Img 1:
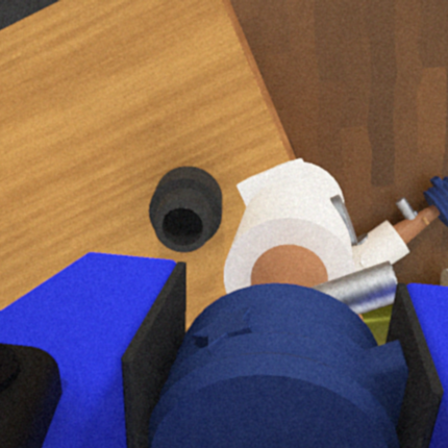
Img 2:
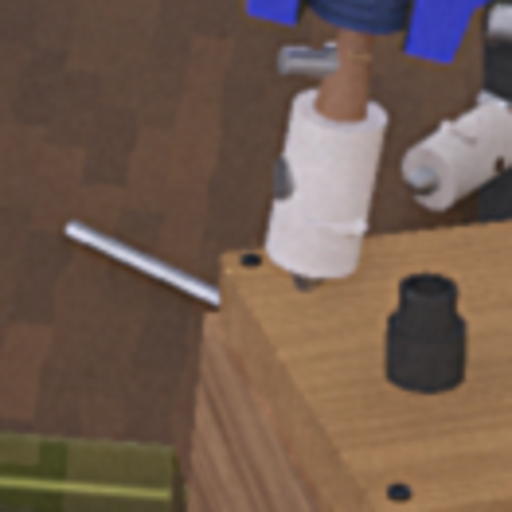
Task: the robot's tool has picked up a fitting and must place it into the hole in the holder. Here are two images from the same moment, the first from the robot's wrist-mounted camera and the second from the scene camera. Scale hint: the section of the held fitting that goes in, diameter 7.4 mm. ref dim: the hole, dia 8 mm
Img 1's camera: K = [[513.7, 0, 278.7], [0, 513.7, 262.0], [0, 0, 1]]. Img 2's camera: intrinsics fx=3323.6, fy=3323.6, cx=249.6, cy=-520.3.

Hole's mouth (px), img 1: (182,227)
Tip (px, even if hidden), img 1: (297,197)
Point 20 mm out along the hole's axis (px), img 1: (172,271)
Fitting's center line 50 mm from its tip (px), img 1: (283,337)
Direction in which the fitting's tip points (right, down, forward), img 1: [0.06, -0.41, 0.91]
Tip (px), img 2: (305,287)
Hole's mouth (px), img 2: (428,285)
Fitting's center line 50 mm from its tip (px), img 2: (354,42)
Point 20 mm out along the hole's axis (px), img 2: (432,186)
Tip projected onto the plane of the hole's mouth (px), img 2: (304,289)
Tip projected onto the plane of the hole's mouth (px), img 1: (297,196)

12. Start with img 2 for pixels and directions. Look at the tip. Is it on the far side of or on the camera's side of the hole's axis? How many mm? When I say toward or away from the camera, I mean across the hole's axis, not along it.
Camera's side, 4.2 mm

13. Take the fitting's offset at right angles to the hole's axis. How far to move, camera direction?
4.2 mm away from the camera.

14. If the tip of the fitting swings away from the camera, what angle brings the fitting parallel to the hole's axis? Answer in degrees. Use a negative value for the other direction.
-1

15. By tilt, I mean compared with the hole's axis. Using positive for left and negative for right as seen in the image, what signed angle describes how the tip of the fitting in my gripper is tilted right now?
9°

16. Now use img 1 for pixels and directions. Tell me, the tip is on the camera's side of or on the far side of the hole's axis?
Camera's side

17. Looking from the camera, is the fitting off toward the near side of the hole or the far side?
Near side
